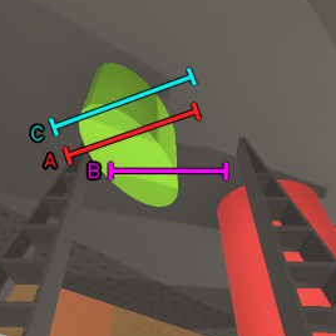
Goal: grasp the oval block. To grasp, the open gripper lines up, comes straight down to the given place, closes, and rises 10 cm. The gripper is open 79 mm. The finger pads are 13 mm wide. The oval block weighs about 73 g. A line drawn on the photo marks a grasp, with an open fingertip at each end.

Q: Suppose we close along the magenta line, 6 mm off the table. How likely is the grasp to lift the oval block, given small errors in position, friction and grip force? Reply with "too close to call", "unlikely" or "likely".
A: unlikely
